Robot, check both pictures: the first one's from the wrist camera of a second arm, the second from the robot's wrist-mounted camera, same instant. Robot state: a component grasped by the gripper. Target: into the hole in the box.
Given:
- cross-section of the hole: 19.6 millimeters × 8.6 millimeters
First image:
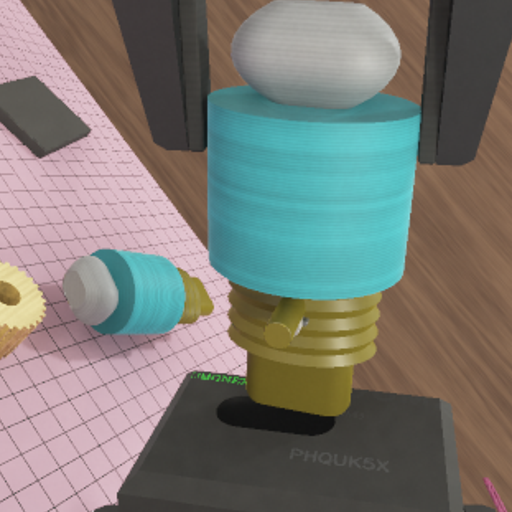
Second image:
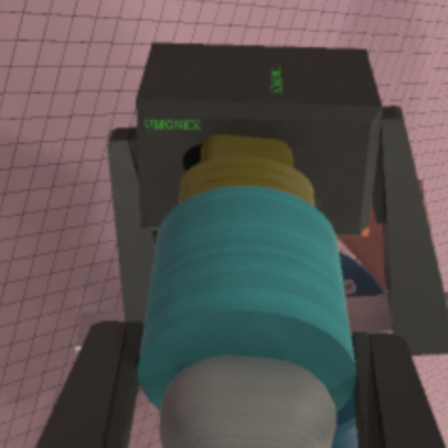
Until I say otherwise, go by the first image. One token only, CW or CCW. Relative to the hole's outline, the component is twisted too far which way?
CW
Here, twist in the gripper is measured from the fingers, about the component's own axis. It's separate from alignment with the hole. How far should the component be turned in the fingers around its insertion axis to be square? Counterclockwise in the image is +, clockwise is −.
4.9°
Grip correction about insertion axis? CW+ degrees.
-4.9°
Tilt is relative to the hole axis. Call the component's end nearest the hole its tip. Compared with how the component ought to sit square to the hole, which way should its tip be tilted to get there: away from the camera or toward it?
Toward it
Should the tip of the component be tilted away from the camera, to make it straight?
No
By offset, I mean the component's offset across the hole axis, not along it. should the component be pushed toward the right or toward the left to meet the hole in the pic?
toward the left
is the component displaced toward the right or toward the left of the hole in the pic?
toward the right
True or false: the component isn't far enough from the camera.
False
